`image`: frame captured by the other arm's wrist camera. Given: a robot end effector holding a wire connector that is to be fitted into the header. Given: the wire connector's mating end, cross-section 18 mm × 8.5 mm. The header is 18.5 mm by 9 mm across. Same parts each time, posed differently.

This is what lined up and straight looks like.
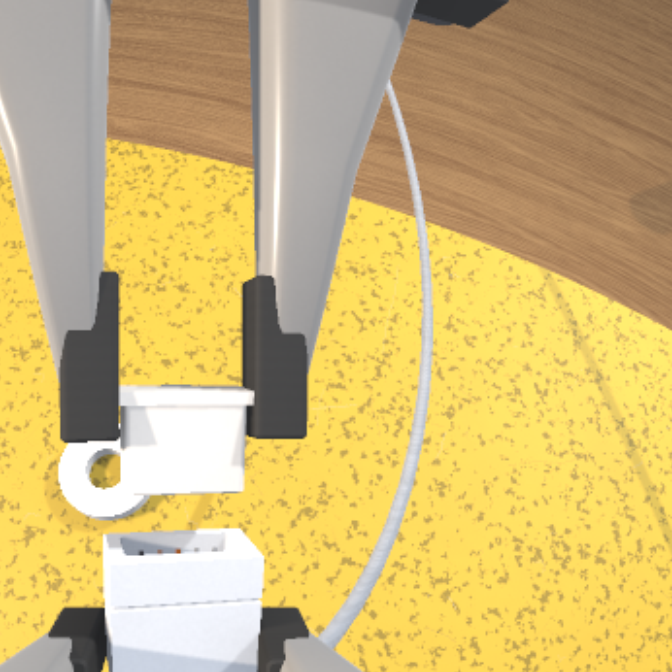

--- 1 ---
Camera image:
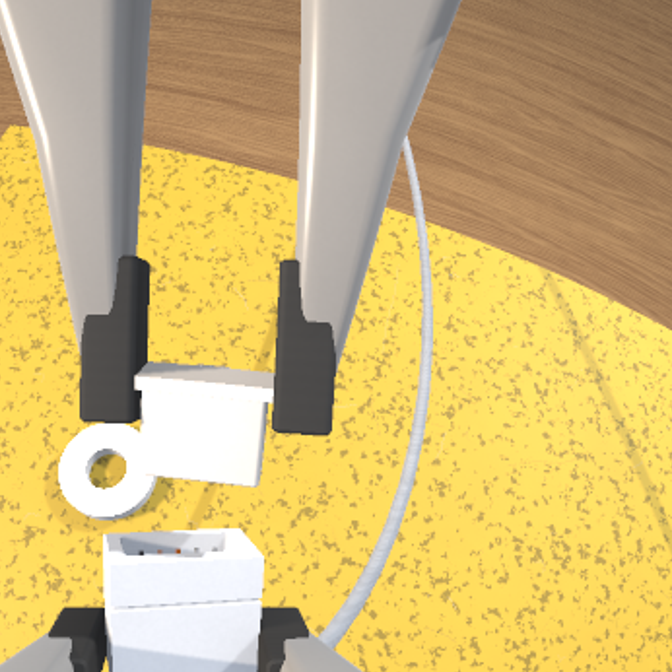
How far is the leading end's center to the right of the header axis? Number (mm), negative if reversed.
3.2

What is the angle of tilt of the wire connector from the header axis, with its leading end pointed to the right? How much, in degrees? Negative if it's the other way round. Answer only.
-2

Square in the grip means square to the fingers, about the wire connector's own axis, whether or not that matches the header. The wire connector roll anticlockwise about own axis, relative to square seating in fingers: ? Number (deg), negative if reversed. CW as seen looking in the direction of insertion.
1

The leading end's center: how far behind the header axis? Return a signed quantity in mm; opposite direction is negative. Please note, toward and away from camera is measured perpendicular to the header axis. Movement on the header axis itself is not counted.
0.4

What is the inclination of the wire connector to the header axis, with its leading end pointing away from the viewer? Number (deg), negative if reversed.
11

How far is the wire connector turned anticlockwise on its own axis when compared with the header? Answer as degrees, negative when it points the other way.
-20

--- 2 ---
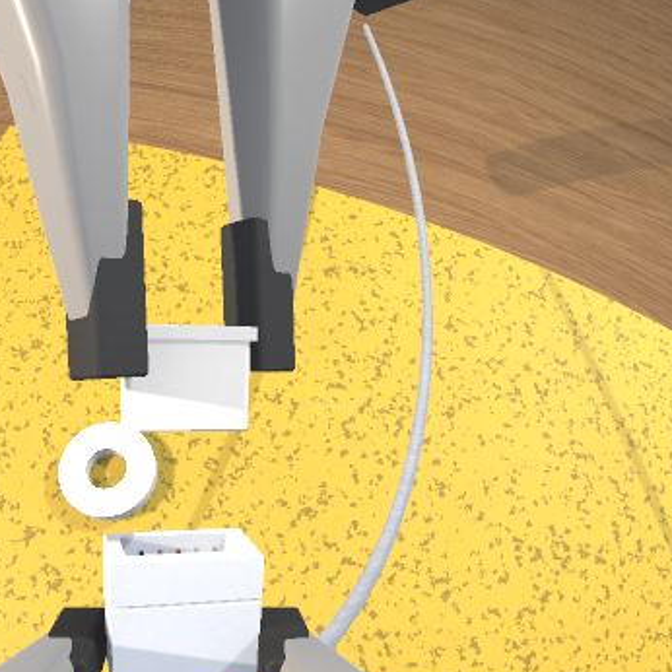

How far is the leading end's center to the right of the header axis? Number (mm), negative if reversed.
0.2

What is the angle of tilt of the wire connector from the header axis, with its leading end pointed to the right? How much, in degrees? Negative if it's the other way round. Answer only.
0

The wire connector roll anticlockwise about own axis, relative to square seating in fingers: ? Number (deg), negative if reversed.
-26

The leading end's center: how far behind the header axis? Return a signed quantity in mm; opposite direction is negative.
0.0

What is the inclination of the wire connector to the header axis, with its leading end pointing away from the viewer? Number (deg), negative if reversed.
0

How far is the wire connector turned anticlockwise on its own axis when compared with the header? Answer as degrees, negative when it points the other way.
0

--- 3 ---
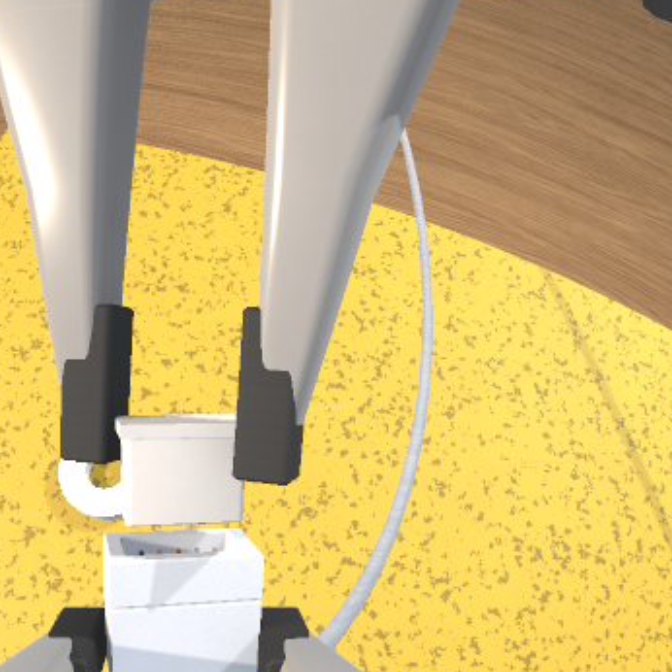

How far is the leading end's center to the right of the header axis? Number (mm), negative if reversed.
0.1

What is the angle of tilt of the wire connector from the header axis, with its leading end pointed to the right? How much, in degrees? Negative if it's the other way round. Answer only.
0

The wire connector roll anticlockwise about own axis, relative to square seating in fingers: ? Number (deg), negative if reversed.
31

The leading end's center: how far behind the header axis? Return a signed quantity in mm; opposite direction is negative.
0.0

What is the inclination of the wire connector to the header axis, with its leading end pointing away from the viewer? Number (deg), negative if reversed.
0

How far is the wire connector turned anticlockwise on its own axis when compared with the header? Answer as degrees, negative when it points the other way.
0

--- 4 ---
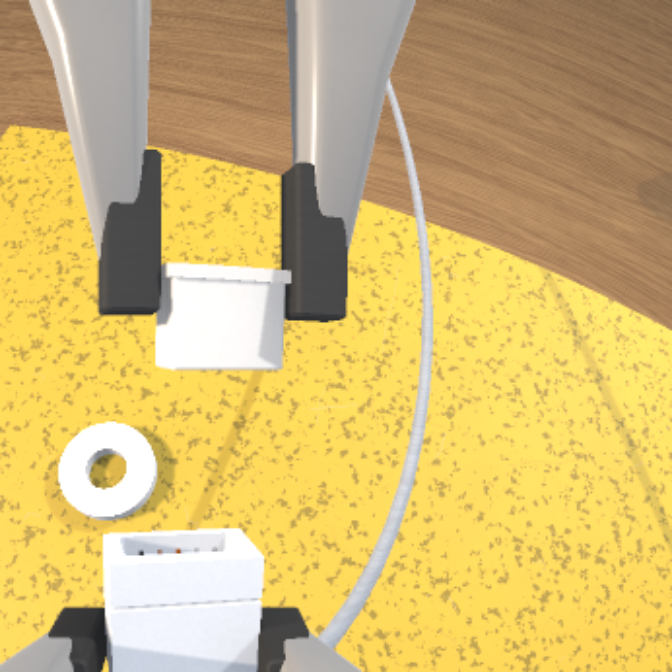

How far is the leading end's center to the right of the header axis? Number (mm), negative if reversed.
5.4

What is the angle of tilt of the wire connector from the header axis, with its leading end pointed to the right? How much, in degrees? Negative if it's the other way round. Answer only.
0

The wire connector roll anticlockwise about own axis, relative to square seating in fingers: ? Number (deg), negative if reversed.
10

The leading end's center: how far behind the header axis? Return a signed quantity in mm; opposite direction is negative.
3.1

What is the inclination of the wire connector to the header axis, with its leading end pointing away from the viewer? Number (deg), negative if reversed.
0

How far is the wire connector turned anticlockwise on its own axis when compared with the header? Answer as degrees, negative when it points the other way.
10

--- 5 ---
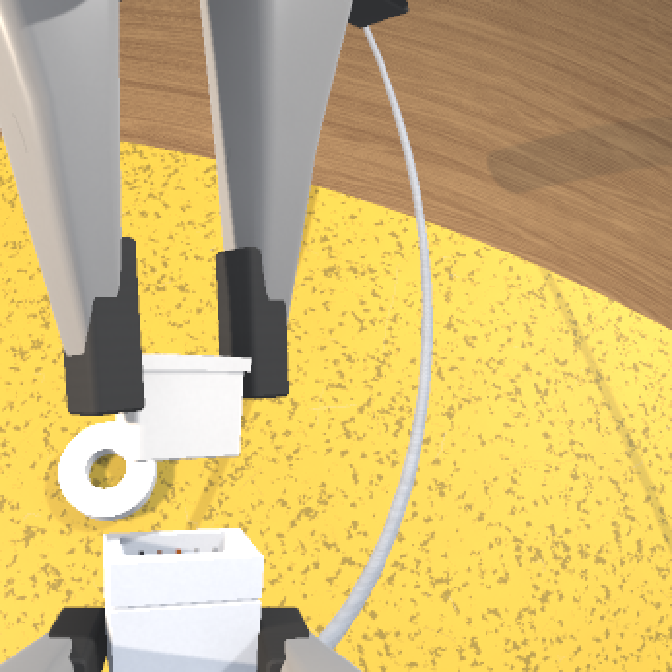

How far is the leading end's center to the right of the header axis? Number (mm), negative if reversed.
-0.6

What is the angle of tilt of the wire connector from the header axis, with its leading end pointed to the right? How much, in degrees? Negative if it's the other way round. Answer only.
-1

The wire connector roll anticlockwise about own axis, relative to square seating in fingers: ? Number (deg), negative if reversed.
-10

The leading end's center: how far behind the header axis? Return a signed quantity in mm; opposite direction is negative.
2.0

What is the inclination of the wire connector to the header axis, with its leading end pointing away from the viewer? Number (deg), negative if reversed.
-2

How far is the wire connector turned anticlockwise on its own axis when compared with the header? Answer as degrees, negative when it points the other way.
16

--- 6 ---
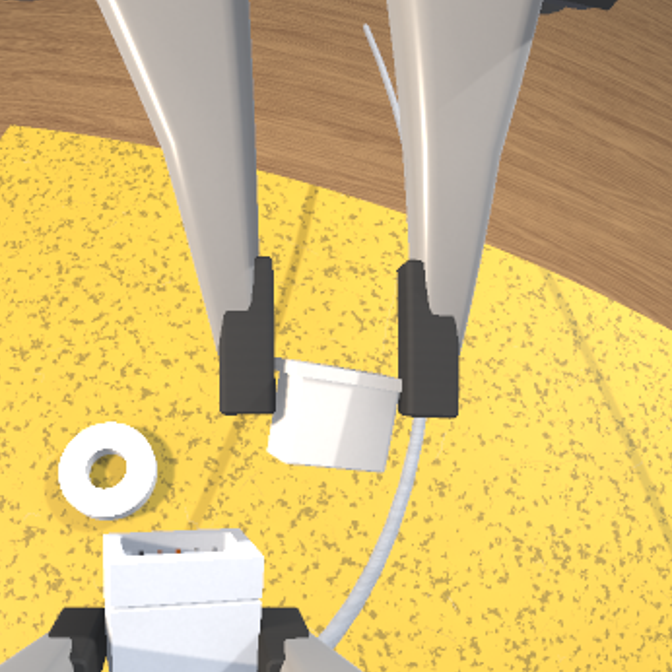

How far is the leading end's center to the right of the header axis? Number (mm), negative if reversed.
22.6

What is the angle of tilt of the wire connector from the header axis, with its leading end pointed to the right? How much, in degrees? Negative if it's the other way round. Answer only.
-6

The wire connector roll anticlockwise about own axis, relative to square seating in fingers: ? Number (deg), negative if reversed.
21

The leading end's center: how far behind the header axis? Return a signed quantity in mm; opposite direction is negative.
6.3

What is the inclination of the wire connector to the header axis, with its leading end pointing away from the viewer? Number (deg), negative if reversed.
-1

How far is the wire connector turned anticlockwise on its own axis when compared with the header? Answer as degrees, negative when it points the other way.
4

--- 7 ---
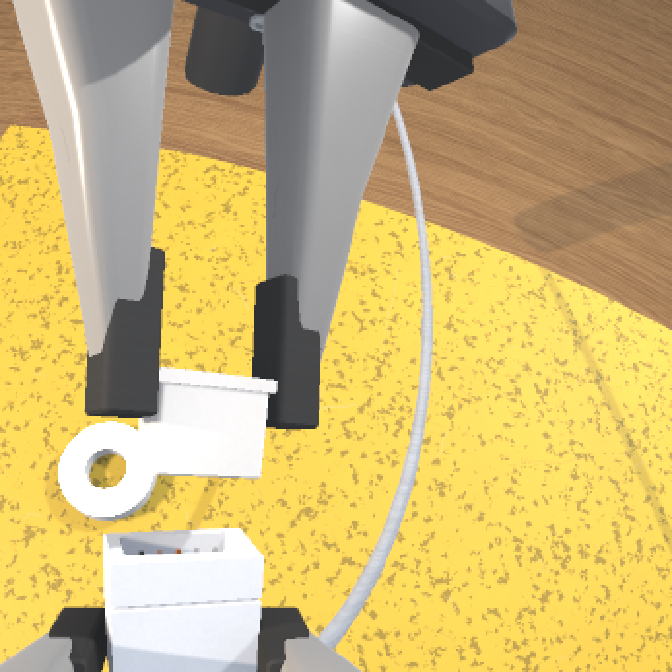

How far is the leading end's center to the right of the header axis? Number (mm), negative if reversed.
2.6

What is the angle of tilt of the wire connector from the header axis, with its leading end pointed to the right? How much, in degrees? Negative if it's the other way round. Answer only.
-4

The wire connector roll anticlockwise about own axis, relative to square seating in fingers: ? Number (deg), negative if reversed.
-3

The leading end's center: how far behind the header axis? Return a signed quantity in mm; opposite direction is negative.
0.6

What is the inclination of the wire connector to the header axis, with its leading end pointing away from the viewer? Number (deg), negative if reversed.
-7

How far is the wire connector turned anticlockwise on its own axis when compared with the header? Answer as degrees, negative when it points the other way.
13
